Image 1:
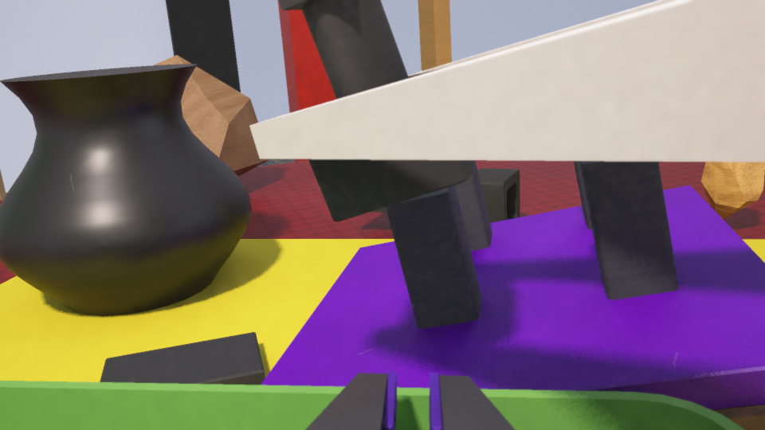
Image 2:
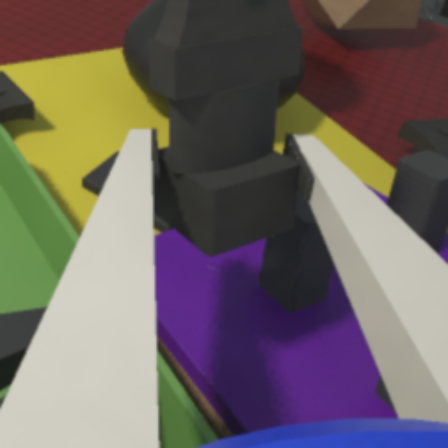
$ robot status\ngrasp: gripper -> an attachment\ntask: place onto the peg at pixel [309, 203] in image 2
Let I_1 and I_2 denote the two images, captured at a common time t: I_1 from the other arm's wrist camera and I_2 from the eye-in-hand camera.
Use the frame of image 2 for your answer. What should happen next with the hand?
Swing the attachment's back end 5° right and 4° to the near side, pivoting on its leading end. Shift the attachment 22.9 mm right and 33.6 mm to the far side. Then guide it straight on.
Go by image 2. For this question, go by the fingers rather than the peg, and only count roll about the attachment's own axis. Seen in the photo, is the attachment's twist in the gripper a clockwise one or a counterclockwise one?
It's a counterclockwise twist.
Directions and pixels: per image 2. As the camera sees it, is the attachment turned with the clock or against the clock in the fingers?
against
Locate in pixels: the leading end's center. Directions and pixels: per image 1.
[410, 184]
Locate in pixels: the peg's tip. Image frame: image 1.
[419, 191]
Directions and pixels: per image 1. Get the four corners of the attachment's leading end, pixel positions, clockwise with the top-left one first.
[364, 186], [480, 148], [469, 180], [331, 224]
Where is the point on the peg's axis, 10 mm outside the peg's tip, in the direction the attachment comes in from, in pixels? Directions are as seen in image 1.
[410, 154]
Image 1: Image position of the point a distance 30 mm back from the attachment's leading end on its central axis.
[355, 37]
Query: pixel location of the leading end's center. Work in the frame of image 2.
[221, 219]
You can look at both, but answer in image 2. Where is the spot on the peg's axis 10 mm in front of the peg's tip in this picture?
[315, 175]
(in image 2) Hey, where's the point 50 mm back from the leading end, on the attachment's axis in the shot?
[227, 28]
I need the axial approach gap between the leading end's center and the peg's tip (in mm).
10.5 mm
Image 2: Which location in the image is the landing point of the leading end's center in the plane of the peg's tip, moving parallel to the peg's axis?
[217, 251]
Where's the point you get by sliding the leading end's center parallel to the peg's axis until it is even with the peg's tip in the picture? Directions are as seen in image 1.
[423, 233]
